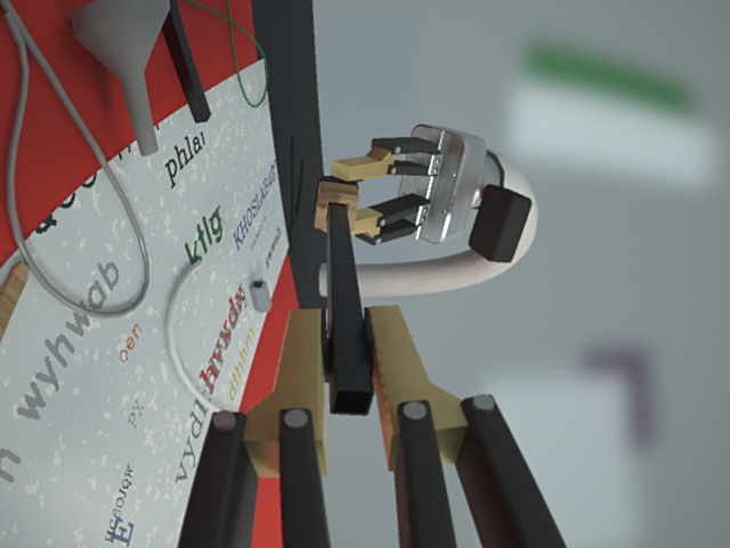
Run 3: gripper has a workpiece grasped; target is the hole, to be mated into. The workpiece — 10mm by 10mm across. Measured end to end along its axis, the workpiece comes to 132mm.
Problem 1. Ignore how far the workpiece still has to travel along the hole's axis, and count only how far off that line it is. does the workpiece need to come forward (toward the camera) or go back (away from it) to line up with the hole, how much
back, 2.5 mm
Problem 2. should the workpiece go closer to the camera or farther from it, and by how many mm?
farther from the camera, 2.5 mm
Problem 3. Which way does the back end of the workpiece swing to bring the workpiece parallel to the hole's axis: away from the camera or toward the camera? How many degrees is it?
0°
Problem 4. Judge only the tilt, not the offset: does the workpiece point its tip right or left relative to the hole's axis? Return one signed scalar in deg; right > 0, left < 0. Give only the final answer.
0
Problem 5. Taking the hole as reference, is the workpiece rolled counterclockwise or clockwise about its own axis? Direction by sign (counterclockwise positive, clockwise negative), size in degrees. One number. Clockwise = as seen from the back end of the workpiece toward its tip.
0
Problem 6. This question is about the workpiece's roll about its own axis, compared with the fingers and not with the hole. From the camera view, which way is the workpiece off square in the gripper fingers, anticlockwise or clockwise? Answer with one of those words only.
clockwise
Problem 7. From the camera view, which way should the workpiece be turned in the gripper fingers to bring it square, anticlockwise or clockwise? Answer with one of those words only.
anticlockwise
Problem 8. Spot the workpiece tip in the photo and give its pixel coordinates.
[336, 214]
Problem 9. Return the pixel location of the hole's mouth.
[336, 212]
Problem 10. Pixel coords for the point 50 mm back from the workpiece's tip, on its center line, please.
[339, 254]
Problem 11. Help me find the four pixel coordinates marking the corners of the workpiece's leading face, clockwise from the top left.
[329, 204], [347, 206], [344, 223], [326, 221]
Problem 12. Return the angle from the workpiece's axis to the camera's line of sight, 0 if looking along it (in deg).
20°
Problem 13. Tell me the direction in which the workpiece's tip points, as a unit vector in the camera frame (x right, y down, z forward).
[-0.09, -0.49, 0.87]
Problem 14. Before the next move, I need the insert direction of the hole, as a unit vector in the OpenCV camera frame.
[-0.10, -0.49, 0.87]
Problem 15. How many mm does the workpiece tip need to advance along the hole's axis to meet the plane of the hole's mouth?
10.2 mm
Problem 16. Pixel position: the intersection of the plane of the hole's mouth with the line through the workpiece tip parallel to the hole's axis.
[336, 208]
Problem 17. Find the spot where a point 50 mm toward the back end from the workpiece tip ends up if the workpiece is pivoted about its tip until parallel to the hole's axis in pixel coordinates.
[340, 254]
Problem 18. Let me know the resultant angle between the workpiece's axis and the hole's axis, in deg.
0°
